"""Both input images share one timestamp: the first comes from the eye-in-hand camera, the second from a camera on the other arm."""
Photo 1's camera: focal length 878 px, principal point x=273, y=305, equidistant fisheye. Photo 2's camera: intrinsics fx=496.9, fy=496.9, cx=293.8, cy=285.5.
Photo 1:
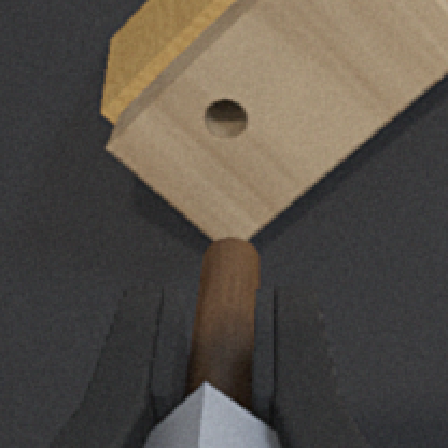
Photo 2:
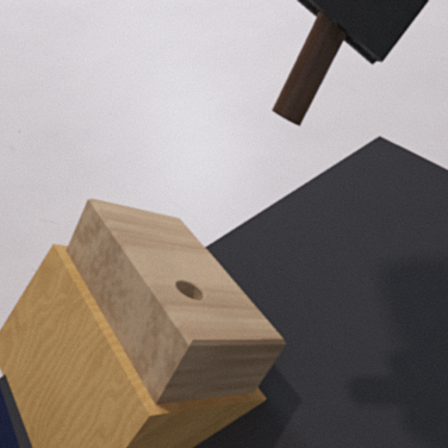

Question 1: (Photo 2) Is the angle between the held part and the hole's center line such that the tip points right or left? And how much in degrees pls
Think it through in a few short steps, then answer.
Tip at x=285, y=118
20 mm back along its center line: x=327, y=34
If it were straight, that would be at x=330, y=37
The difference has a component of 3.9 px left
At about 4.56 px/mm, that's 3.9 / 4.56 = 0.9 mm
Its back end leans asin(0.9 / 20) = 3° that way, so its tip points right
=> right, 3 deg
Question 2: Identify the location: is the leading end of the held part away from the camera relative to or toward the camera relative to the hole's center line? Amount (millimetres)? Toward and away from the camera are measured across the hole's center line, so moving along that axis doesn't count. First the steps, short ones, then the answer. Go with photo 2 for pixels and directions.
Photo 2: tip at x=285, y=118, hole at x=190, y=290
Photo 1: tip at x=231, y=262, hole at x=225, y=120
Let g be the gap along the axis, d the offset away from photo 2's camera, and s the offset to the right in photo 2
s ≈ 0.2 mm
In photo 2 it looks 46.4 mm out along the axis: 0.9 g + 0.44 d = 46.4
In photo 1 it looks 3.2 mm across the axis (right is positive): 0.99 d + 0.15 s = 3.2
Solving: g = 50.0 mm, d = 3.2 mm
=> away, 3.2 mm
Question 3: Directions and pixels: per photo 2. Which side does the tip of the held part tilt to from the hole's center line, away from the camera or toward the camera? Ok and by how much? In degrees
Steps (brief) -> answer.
If it were straight, the held part would be seen about 86° from end-on
It's seen about 85° from end-on
Its back end leans 86 - 85 = 1° toward the camera, so its tip points away from the camera
=> away, 1 deg
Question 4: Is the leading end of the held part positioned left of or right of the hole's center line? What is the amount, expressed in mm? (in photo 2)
right, 0.2 mm
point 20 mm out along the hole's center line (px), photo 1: x=219, y=165
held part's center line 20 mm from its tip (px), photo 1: x=223, y=346
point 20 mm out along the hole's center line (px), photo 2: x=224, y=227
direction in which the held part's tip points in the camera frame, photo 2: [-0.47, 0.81, 0.35]
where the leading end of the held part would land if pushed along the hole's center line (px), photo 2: x=193, y=285
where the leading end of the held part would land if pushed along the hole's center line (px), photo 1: x=242, y=120
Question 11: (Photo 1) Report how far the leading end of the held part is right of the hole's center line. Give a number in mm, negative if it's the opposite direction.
3.2
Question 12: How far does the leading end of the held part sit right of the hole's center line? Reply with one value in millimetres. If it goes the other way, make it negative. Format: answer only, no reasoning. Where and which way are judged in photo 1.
3.2
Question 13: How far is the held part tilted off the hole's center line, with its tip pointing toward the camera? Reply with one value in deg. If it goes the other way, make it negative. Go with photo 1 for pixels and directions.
-2
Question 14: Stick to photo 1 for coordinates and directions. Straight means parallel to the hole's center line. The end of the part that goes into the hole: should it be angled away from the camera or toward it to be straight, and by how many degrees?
Toward the camera, 2°
